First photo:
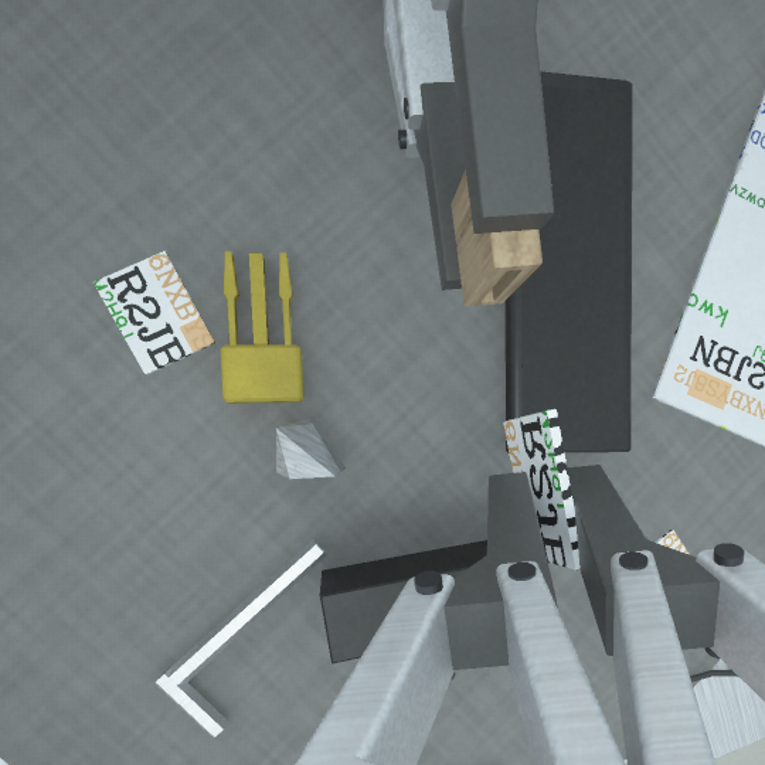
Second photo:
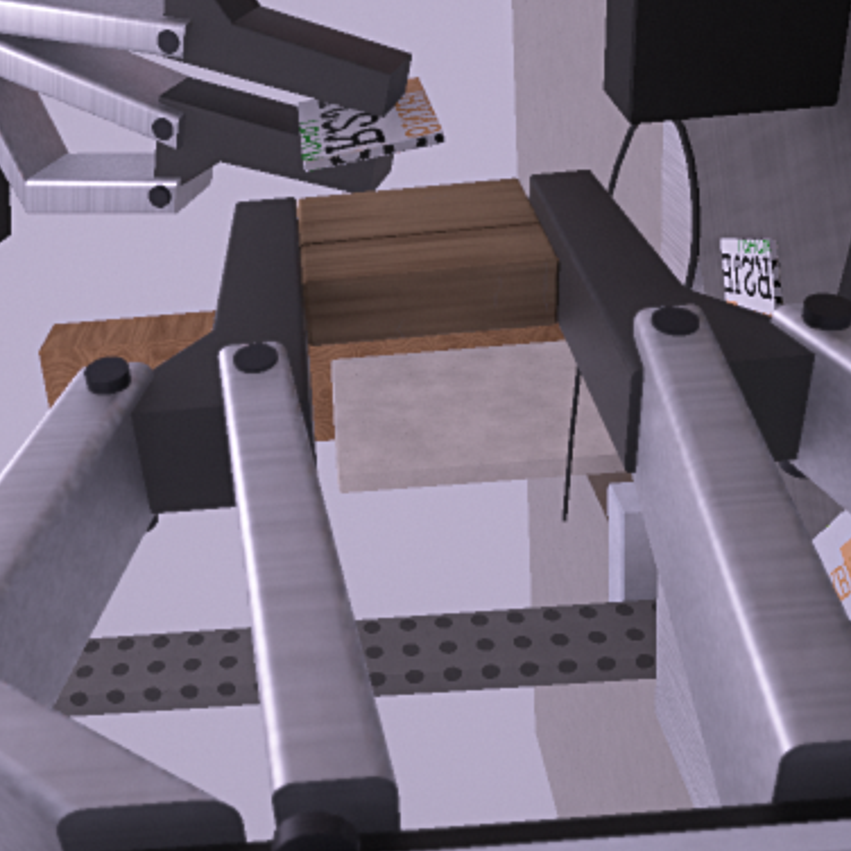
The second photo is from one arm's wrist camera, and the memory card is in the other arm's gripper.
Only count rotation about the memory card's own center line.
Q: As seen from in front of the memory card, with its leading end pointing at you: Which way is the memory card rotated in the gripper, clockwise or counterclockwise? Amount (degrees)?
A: 19 degrees counterclockwise

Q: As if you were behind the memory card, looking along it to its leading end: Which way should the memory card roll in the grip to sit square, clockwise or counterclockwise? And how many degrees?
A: 19 degrees counterclockwise

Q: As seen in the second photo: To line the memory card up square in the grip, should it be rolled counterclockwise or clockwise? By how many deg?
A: 19 degrees clockwise

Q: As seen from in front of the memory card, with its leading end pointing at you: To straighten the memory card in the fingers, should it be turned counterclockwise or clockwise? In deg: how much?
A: 19 degrees clockwise
